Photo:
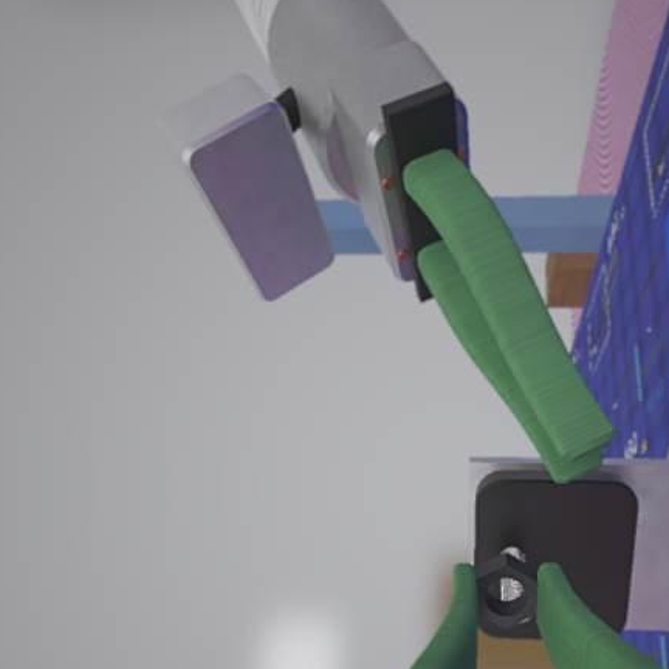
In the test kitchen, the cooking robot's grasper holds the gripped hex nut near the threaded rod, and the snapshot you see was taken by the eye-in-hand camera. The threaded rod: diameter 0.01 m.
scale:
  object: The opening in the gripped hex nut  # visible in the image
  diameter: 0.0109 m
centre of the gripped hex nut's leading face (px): x=505, y=582
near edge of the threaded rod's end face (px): x=516, y=596
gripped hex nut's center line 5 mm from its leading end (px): x=505, y=591
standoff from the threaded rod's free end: 18.0 mm
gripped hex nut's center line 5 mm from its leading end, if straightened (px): x=506, y=591
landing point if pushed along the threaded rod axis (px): x=503, y=555

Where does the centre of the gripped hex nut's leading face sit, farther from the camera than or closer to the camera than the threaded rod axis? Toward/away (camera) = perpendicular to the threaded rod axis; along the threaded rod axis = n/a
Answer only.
closer

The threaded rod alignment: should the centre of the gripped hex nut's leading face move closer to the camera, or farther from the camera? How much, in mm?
farther, 18.9 mm

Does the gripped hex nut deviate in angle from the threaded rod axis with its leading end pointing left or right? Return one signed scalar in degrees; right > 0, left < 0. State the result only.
1.6
